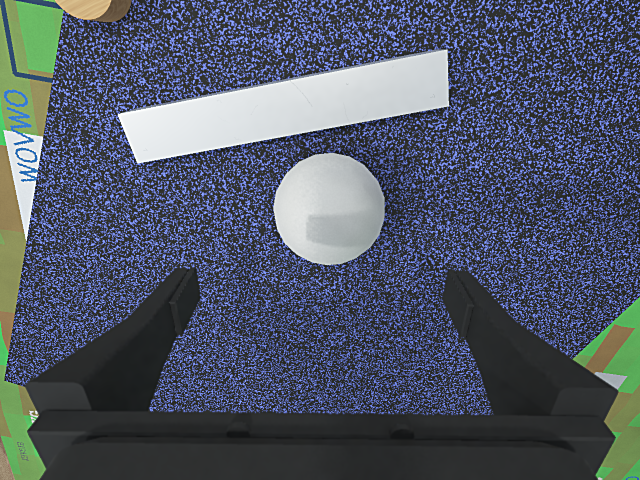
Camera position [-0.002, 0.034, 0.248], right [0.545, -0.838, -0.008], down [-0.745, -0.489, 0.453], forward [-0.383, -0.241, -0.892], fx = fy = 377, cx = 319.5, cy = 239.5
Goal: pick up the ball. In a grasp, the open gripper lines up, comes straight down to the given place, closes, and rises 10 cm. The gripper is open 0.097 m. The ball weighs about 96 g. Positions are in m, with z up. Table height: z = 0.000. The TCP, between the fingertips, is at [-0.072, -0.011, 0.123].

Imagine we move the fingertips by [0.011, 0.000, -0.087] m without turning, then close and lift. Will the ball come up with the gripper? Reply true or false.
true

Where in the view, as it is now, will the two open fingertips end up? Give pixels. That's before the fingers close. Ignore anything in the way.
[250, 188] and [414, 189]

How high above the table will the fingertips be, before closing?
0.037 m

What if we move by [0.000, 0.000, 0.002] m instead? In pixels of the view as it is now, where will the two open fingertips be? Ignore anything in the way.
[197, 284] and [445, 286]

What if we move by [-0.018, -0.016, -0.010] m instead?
[221, 314] and [437, 316]

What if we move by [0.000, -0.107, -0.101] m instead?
[380, 273] and [519, 274]

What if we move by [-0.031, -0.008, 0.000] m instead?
[184, 341] and [408, 343]
